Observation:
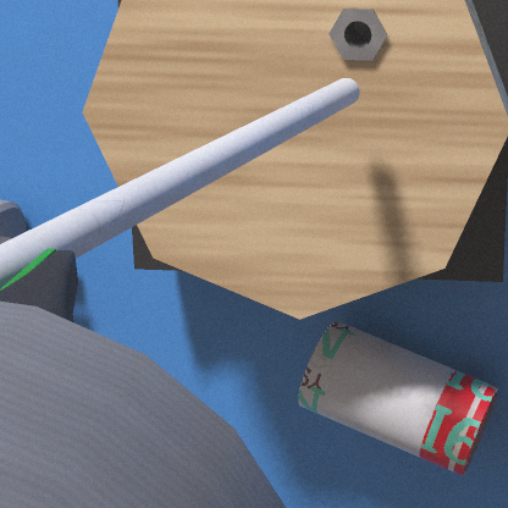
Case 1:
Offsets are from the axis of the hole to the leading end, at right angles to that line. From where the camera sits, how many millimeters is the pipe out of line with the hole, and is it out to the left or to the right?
2 mm, to the left
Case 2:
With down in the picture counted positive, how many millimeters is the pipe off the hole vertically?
11 mm
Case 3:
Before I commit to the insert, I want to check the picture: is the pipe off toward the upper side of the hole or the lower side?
It's off toward the lower side in the picture.
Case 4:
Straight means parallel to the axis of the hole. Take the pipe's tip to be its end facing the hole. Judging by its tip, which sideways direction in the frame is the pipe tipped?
Right
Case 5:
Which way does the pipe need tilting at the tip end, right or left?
Left
